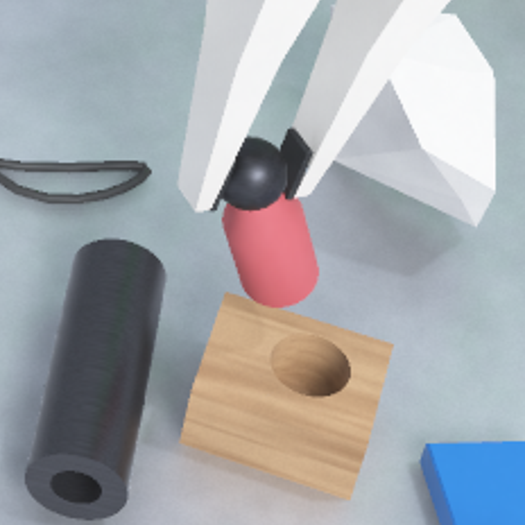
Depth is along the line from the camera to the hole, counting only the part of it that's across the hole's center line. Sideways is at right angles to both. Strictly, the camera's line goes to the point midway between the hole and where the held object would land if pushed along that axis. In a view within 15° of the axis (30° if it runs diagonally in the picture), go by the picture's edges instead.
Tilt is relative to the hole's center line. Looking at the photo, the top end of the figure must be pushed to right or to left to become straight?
right

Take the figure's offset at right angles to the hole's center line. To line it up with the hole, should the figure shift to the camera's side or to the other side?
the camera's side

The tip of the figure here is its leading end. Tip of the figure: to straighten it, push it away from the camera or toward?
Toward

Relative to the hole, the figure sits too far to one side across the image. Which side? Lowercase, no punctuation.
left
